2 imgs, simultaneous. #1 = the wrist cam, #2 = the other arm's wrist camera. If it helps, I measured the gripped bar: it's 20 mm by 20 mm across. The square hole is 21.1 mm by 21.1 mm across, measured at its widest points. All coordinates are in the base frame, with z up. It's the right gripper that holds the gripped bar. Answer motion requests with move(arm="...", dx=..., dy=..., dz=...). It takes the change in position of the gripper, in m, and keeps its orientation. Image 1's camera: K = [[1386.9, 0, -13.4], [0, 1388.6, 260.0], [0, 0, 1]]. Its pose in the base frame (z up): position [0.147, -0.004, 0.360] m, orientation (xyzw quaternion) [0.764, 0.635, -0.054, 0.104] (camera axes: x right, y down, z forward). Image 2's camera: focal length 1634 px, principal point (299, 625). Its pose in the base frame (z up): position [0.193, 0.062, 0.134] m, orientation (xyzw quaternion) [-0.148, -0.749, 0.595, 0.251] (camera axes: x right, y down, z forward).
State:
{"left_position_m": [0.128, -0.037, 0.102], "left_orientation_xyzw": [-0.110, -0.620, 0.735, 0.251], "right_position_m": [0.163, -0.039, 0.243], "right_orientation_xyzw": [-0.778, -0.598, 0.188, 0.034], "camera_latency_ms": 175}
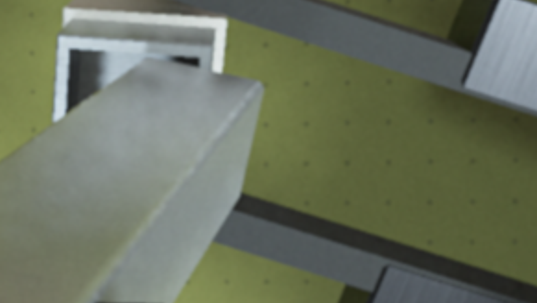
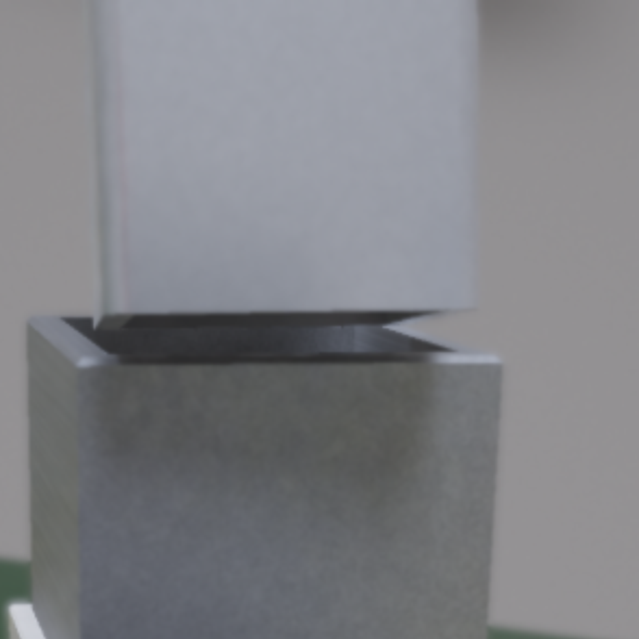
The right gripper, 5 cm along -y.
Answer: move(arm="right", dx=0.000, dy=-0.050, dz=0.000)
